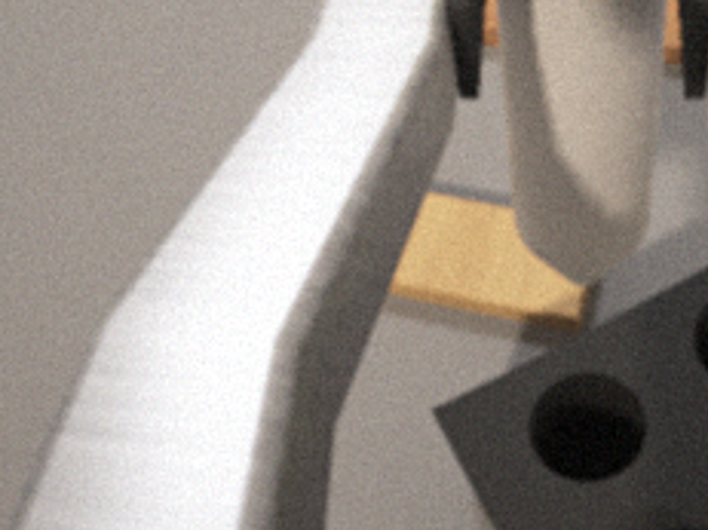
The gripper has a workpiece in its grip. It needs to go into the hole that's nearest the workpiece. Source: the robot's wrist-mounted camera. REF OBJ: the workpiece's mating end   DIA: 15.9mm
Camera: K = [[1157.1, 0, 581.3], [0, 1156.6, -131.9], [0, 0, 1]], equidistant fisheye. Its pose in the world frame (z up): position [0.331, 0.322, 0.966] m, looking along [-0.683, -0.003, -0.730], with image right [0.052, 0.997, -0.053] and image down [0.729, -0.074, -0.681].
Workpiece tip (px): [581, 273]
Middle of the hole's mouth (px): [588, 426]
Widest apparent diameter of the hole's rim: 119 px
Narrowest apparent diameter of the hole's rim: 110 px
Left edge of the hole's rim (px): [529, 435]
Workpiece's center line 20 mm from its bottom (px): [581, 187]
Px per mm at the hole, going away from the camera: 6.1
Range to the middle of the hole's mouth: 18.2 cm
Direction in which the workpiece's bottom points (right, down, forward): [0.00, 0.76, 0.65]
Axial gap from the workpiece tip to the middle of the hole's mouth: 38.3 mm
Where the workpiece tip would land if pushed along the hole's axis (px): [594, 366]
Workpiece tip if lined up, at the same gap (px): [573, 346]
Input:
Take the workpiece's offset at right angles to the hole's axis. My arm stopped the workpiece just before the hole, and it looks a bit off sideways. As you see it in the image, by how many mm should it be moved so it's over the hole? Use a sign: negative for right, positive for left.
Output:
+2.5 mm
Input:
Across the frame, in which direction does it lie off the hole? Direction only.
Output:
right
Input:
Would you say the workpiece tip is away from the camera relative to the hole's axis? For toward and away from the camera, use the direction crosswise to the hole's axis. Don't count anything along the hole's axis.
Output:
Yes
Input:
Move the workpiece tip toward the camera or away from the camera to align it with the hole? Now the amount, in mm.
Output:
9.8 mm toward
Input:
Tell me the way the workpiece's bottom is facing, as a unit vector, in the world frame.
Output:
[0.11, -0.06, -0.99]
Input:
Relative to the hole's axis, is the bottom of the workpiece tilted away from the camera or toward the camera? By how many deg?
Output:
6° toward
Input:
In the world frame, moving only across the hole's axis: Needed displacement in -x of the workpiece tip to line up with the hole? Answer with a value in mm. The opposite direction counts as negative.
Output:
-9.9
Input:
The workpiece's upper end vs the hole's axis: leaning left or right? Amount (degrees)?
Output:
4° right
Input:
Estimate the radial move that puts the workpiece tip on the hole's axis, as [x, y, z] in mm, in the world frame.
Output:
[9.9, -1.6, 0.0]
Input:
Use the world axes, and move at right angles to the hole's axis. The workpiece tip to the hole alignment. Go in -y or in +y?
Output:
-y
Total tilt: 7°
